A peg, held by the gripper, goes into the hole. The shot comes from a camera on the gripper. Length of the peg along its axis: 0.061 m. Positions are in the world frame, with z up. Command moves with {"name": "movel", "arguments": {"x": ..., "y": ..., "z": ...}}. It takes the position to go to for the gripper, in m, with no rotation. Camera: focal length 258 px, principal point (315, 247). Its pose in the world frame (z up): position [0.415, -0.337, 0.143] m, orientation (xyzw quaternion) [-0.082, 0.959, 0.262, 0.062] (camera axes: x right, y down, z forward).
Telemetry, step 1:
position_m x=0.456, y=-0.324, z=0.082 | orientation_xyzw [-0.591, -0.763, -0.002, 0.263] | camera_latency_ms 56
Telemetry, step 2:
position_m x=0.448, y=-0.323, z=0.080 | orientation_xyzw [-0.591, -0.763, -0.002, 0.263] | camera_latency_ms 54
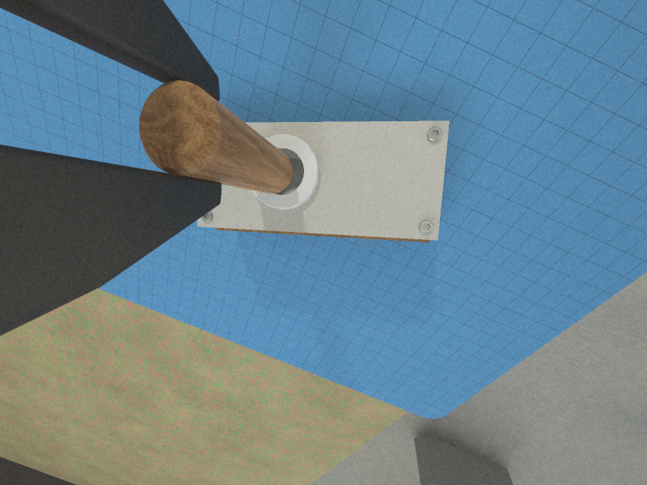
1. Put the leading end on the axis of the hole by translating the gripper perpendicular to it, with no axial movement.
{"name": "movel", "arguments": {"x": 0.445, "y": -0.324, "z": 0.080}}
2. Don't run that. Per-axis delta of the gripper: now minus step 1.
x=-0.008, y=0.001, z=-0.002
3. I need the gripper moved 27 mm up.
{"name": "movel", "arguments": {"x": 0.448, "y": -0.323, "z": 0.107}}
